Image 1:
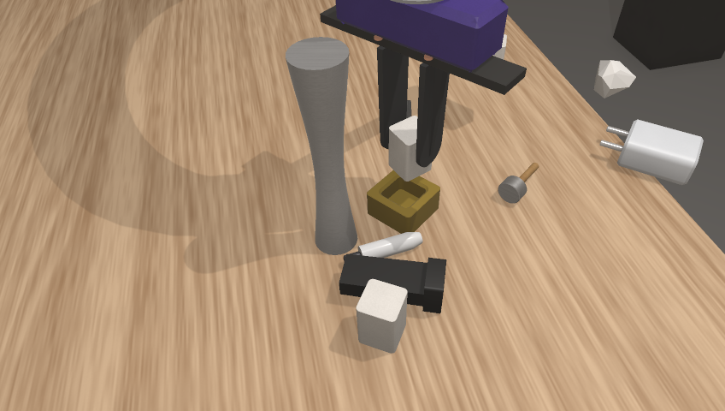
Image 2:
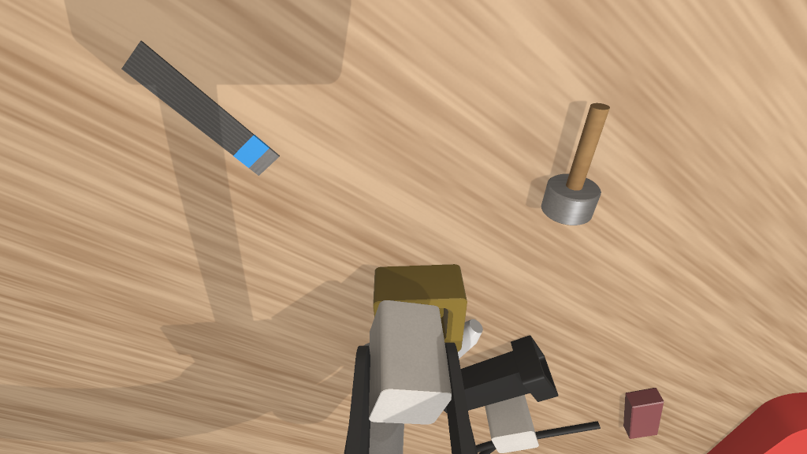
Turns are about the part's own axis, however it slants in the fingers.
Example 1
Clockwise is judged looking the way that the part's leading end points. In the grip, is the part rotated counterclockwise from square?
No
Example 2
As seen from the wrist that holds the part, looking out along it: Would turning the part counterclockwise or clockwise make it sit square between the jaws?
Counterclockwise
